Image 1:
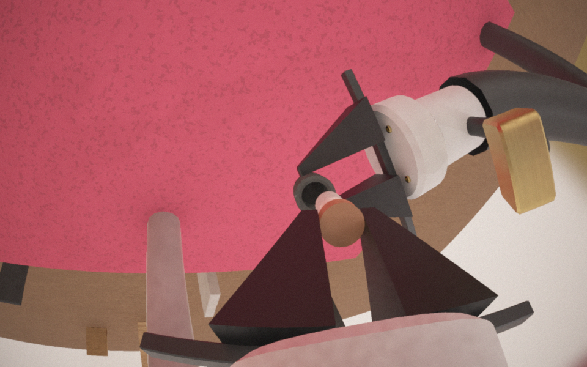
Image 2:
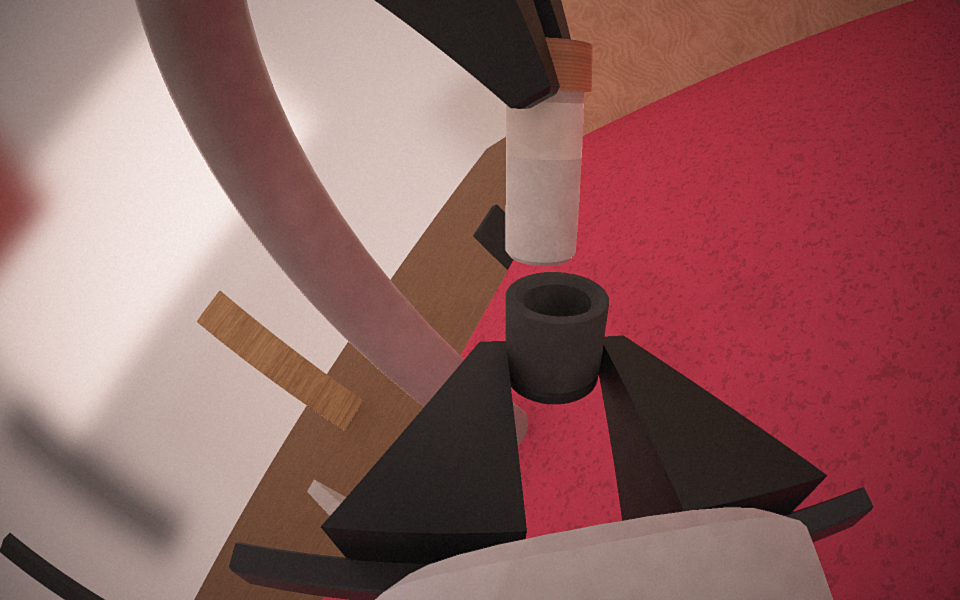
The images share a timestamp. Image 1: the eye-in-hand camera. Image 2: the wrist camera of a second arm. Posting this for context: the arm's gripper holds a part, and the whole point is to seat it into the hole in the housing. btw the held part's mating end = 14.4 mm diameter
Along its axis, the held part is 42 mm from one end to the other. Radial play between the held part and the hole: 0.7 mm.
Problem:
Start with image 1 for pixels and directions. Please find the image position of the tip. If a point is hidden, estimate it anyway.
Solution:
(328, 204)

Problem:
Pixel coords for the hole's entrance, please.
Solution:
(315, 196)

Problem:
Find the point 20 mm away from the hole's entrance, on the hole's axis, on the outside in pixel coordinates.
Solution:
(321, 202)

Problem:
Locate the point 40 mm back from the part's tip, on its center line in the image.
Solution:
(341, 224)

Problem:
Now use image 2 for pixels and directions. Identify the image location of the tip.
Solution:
(540, 253)

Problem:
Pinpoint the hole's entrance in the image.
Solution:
(557, 294)

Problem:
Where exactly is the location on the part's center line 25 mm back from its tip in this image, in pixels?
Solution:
(544, 130)

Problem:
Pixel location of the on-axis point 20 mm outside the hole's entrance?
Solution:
(561, 208)

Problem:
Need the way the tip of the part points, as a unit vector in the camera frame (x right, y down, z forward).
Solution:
[0.01, 0.89, 0.45]

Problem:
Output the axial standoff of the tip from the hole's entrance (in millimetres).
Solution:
12 mm

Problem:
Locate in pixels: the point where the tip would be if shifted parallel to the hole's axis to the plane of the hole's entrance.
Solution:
(538, 303)

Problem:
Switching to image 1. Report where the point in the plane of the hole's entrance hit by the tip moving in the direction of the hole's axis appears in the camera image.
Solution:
(325, 200)

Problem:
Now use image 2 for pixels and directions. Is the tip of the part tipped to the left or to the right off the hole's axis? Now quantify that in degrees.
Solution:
left, 0.8°

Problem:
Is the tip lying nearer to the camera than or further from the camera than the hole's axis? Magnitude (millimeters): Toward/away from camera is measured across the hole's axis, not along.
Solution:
nearer, 5 mm

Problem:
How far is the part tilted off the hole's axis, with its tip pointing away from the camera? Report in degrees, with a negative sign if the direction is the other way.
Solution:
-3.0

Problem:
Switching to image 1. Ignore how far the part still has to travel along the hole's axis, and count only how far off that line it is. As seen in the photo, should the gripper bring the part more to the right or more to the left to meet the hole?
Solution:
It should bring it more to the left.

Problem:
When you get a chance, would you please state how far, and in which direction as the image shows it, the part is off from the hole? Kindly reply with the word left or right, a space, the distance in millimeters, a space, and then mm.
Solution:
right 5 mm
